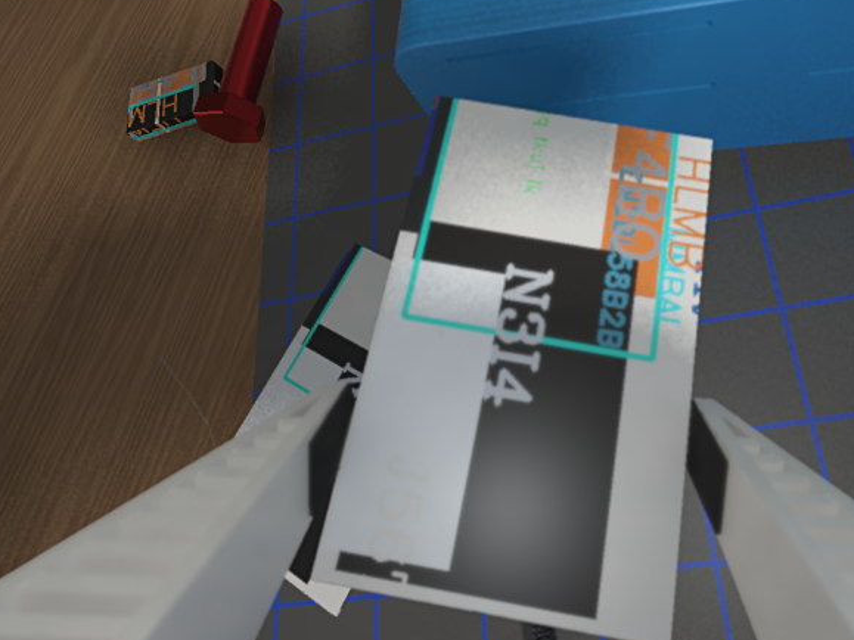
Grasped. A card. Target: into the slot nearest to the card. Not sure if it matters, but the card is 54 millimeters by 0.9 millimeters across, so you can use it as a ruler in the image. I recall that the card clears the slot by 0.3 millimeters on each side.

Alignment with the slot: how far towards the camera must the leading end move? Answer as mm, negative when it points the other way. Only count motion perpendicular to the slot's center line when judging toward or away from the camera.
0

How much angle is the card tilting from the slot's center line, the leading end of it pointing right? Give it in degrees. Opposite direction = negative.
8

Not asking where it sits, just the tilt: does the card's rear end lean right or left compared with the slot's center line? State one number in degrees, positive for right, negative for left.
-8

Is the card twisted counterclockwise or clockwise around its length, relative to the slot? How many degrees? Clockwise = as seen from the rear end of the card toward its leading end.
clockwise, 16 degrees

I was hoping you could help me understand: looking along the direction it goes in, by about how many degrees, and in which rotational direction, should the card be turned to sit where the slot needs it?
16° counterclockwise
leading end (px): (572, 117)
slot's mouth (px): (573, 42)
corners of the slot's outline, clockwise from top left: (450, 57), (707, 22), (707, 26), (452, 61)
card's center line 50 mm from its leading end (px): (529, 373)
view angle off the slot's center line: 52 degrees
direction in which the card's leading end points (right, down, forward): [0.17, -0.91, 0.37]
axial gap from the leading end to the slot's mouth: 18 mm
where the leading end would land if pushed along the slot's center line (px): (573, 42)
